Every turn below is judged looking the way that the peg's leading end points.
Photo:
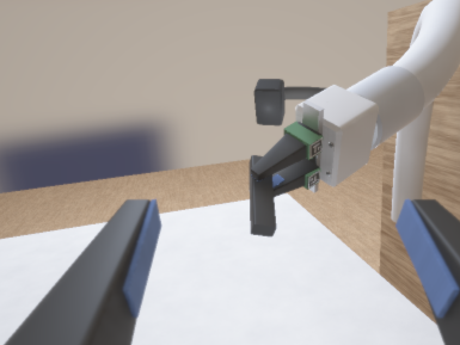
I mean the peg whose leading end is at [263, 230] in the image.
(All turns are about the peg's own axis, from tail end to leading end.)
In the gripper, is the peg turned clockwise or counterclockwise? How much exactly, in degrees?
18 deg counterclockwise
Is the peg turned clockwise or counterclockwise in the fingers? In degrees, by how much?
18 deg counterclockwise
